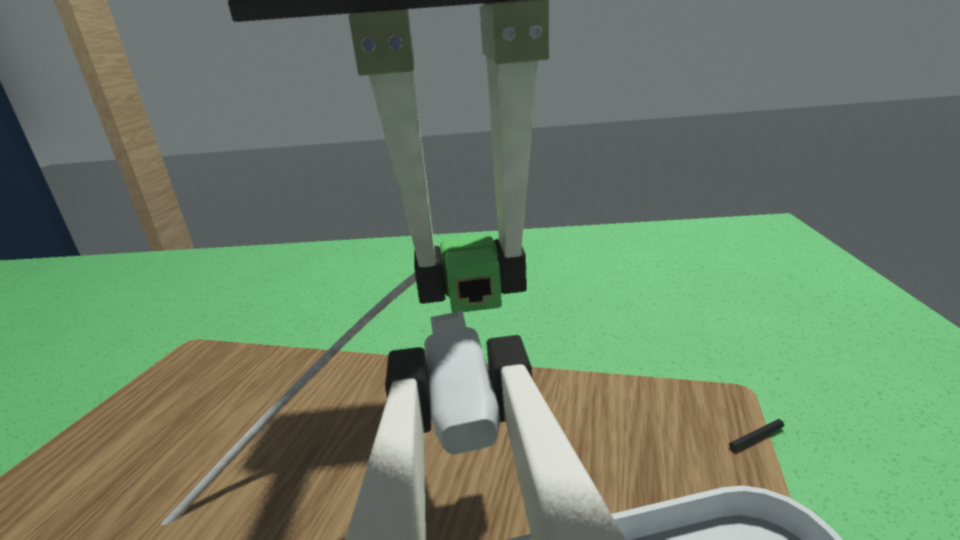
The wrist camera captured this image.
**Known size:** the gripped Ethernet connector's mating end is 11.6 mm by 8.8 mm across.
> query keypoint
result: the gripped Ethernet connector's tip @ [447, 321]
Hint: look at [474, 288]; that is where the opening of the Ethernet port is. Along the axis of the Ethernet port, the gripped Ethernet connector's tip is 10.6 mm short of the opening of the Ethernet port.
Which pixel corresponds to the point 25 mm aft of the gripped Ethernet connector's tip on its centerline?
[455, 363]
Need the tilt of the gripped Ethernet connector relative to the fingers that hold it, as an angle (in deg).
5
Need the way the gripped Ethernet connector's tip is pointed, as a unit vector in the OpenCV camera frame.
[-0.16, -0.44, 0.88]
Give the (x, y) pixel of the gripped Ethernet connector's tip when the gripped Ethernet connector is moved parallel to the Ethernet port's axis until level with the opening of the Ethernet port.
[446, 307]
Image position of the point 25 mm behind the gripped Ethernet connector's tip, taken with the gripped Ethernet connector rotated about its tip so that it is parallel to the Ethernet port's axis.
[451, 358]
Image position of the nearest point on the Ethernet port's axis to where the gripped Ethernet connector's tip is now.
[477, 300]
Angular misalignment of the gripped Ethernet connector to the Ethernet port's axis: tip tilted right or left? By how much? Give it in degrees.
2° left
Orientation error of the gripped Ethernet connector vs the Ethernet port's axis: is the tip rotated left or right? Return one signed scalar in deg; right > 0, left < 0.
-2
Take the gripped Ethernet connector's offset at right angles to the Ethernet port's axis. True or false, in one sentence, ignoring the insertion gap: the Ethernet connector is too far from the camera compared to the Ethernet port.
True, it is too far from the camera.
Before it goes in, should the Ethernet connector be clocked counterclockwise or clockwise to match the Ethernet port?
clockwise
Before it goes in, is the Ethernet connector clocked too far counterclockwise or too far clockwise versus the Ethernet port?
counterclockwise
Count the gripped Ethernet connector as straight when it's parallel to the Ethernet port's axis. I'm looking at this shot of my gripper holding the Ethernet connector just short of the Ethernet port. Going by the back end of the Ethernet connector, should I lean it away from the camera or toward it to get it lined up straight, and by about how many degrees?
Toward the camera, 5°
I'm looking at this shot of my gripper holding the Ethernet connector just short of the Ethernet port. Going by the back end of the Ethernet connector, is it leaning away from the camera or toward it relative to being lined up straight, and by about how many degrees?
Away from the camera, 5°
